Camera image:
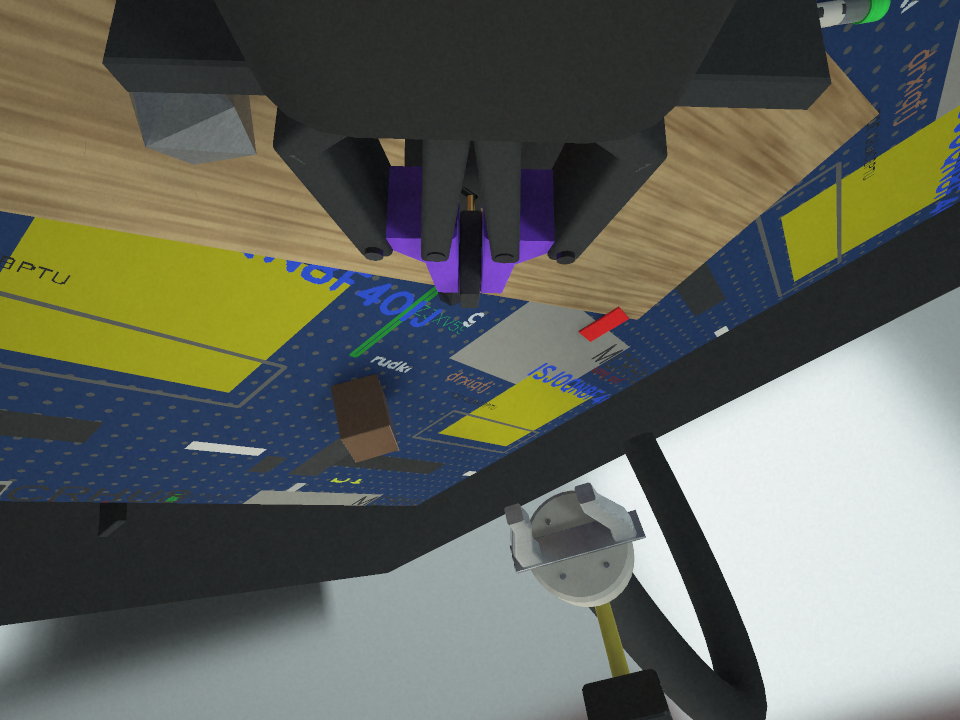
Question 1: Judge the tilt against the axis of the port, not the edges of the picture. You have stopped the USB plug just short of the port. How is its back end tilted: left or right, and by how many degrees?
Left, 2°
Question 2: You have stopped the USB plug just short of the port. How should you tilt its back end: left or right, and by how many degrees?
Right, 2°
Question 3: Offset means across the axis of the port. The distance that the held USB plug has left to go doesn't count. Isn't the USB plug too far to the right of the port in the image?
Yes
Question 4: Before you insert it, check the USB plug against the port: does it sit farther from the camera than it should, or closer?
Closer
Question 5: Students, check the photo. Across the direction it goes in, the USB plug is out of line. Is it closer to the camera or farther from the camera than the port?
Closer
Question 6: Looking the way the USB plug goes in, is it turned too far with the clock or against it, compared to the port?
With it
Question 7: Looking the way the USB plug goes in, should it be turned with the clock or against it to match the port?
Against it
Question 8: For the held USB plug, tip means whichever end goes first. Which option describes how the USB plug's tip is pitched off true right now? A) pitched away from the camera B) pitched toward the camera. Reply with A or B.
B
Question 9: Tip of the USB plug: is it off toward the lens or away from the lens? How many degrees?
Toward the lens, 2°
